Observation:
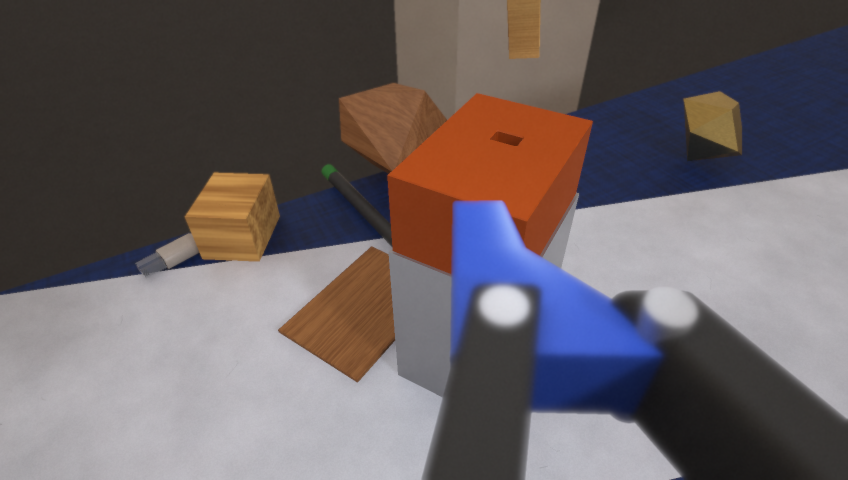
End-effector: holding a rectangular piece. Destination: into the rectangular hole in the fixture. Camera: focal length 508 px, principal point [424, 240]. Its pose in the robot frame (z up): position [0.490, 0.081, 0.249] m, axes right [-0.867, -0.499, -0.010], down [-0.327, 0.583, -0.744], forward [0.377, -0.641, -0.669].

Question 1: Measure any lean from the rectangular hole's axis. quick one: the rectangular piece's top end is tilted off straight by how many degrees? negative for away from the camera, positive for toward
+17°

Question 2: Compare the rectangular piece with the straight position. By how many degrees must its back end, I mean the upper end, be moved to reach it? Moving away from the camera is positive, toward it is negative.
+17°

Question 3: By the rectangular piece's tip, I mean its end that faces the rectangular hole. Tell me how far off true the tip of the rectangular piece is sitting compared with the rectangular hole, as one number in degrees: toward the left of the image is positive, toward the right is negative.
-6°

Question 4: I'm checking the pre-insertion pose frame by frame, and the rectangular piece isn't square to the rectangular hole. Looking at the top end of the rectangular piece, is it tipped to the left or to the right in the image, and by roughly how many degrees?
To the left, about 6°

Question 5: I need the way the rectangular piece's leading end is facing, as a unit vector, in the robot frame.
[-0.01, -0.31, -0.95]

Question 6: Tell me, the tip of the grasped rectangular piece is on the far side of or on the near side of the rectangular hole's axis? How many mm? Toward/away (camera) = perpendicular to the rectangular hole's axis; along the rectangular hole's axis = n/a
Near side, 6 mm

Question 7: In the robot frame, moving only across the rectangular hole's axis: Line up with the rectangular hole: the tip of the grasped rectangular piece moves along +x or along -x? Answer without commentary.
+x

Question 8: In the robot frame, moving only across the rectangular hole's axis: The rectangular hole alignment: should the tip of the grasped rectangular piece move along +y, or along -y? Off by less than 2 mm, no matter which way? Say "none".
-y

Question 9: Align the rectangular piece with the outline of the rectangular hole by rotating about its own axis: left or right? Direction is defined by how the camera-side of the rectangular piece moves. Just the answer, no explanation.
Left

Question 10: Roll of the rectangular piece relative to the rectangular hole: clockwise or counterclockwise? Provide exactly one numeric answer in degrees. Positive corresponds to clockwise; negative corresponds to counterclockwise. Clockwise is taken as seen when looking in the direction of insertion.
-20

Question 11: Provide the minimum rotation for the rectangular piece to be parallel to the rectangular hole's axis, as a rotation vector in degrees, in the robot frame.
[18, 0, 0]

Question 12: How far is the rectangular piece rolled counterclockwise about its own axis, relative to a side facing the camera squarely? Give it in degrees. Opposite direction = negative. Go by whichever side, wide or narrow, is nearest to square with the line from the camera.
-3

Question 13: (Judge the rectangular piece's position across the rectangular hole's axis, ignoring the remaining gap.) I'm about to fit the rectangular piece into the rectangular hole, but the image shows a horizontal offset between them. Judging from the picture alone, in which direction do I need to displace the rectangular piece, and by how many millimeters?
Left, 3 mm.

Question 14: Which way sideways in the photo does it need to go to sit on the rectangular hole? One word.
left

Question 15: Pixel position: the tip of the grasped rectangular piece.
[524, 52]

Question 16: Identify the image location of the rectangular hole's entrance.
[506, 137]

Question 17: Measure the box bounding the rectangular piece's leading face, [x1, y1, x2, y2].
[509, 45, 539, 59]

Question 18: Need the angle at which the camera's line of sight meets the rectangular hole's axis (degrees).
60 degrees

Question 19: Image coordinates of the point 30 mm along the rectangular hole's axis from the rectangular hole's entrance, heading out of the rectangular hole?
[514, 69]

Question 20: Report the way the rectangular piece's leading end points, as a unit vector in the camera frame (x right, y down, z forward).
[0.17, 0.53, 0.83]

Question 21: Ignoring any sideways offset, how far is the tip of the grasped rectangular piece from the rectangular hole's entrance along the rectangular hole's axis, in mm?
39 mm

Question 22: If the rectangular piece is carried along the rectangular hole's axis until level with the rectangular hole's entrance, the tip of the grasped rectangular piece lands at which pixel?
[512, 145]

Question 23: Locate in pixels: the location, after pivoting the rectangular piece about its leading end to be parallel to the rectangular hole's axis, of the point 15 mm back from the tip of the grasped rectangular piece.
[529, 9]
